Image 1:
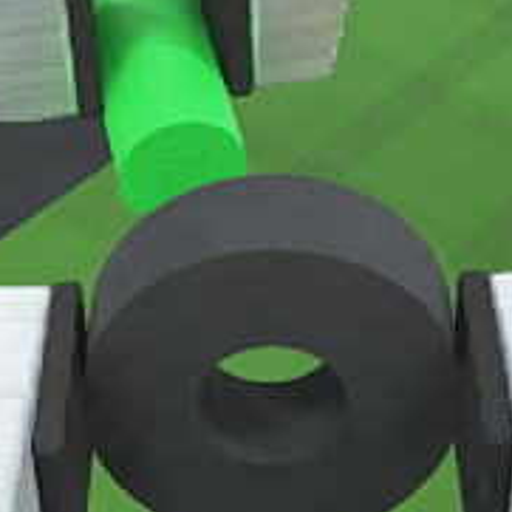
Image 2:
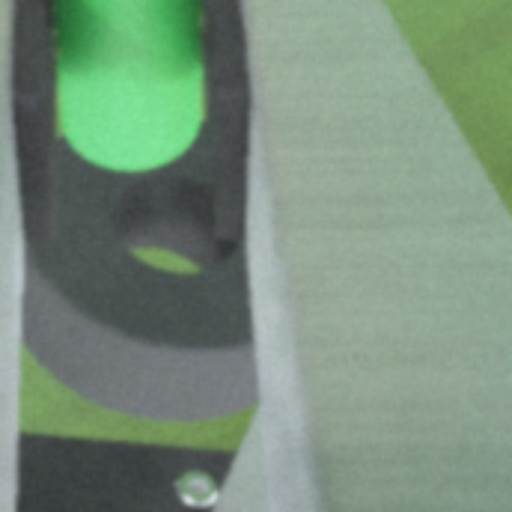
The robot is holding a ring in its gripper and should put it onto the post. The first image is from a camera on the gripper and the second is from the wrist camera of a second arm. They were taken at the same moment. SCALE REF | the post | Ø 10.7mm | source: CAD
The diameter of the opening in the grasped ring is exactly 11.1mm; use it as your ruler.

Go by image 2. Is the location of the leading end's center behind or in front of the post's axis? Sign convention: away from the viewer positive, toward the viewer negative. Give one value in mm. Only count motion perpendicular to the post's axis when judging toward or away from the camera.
+1.5
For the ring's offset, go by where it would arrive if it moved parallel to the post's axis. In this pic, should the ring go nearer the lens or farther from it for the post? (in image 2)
Nearer
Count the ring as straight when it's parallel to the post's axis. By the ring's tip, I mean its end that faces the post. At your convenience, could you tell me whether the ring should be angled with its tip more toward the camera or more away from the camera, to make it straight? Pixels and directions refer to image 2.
Toward
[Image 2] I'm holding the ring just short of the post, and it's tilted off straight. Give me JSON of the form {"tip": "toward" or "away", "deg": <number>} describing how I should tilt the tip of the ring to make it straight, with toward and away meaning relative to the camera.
{"tip": "toward", "deg": 8}
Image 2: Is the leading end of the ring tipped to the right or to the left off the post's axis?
Right
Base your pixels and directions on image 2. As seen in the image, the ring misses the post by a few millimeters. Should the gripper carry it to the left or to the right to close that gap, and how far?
To the left, 3.6 mm
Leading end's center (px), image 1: (269, 326)
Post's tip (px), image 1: (183, 174)
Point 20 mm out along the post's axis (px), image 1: (229, 345)
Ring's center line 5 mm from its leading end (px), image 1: (270, 367)
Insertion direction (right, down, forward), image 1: [-0.17, -0.75, 0.64]
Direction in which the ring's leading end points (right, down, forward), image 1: [0.03, -0.67, 0.74]
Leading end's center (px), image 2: (175, 223)
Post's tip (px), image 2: (130, 113)
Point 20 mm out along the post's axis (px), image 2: (134, 255)
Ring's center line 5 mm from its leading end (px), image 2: (165, 261)
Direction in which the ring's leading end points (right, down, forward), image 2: [0.11, -0.71, -0.69]
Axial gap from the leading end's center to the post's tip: 17.3 mm
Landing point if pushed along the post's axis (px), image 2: (176, 98)
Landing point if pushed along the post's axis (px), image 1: (227, 181)
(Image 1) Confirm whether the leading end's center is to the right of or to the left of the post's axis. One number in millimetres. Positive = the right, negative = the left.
+3.3
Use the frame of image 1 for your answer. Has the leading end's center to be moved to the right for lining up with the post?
No
